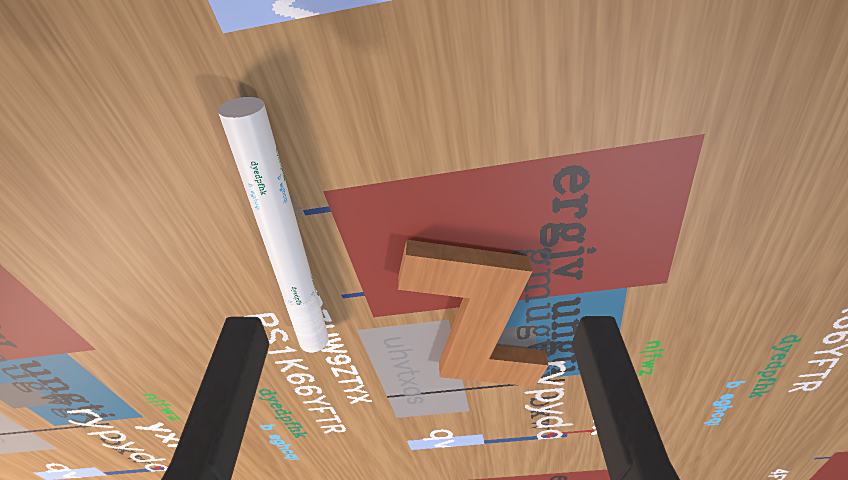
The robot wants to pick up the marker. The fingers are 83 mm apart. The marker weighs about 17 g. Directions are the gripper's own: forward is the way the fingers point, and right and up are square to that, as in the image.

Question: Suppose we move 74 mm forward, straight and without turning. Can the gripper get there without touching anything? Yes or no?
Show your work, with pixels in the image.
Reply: Path of the gripper's tip: [420, 330] to [420, 174]
Height above the table: 87 mm to 14 mm
Nothing is in the way.
Answer: Yes

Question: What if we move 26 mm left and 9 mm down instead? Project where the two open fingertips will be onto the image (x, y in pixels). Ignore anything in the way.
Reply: [178, 349] and [474, 349]

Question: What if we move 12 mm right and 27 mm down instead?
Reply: [323, 383] and [594, 382]
